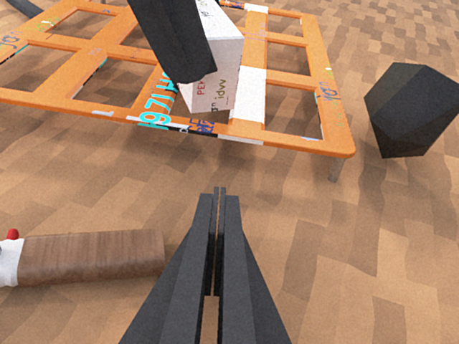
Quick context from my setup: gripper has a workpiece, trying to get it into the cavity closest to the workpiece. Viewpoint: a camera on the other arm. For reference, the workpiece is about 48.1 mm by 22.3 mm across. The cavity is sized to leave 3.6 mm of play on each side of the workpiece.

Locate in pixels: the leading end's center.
(198, 86)

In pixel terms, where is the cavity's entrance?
(205, 91)

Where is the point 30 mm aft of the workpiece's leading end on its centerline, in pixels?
(202, 31)

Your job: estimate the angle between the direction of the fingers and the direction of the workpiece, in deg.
27°

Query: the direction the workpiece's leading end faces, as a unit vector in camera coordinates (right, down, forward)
[-0.12, 0.72, 0.69]

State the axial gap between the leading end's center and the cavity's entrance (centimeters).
0.26 cm

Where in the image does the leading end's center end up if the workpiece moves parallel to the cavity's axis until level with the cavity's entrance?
(198, 90)

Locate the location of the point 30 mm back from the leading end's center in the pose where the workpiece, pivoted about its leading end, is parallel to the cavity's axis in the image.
(204, 29)

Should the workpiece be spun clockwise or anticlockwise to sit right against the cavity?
clockwise

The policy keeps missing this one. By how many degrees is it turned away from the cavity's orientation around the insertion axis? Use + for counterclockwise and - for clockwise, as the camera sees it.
26°

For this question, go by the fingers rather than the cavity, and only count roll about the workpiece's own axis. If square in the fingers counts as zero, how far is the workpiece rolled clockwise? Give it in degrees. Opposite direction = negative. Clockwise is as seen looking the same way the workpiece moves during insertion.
-26

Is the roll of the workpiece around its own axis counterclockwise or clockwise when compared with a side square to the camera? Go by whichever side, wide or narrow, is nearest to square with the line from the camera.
Counterclockwise

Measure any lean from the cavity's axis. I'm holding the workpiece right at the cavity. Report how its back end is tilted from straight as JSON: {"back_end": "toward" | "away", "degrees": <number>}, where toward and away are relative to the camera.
{"back_end": "toward", "degrees": 5}

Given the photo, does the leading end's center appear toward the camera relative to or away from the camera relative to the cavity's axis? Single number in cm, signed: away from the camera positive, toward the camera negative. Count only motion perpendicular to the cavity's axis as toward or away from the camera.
+0.04

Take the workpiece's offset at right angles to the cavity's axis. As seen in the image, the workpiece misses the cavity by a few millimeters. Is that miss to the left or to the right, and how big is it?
To the left, 4.0 mm

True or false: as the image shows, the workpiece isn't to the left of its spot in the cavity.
False
